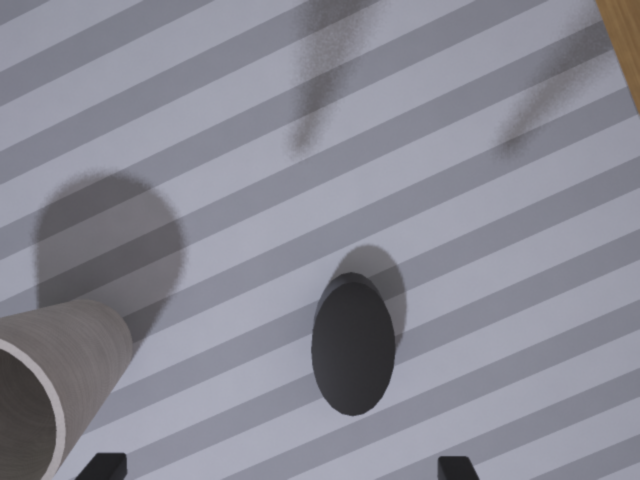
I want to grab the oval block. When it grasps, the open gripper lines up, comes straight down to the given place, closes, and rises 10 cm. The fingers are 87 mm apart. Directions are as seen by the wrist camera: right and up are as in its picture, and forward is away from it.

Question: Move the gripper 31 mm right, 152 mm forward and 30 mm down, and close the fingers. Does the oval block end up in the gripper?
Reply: No.

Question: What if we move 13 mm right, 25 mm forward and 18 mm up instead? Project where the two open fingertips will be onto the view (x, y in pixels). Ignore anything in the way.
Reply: [193, 376] and [458, 379]

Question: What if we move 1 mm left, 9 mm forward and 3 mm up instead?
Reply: [135, 438] and [425, 441]

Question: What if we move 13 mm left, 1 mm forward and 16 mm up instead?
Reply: [83, 407] and [390, 409]

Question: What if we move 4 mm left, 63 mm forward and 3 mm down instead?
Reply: [174, 403] and [390, 405]

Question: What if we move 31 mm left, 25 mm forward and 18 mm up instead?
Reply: [61, 374] and [323, 376]
